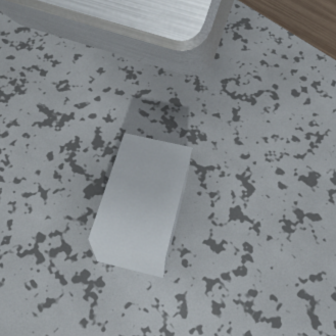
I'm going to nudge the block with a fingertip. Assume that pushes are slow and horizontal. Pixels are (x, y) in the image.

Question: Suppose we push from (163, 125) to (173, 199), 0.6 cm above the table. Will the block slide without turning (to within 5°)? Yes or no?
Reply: No
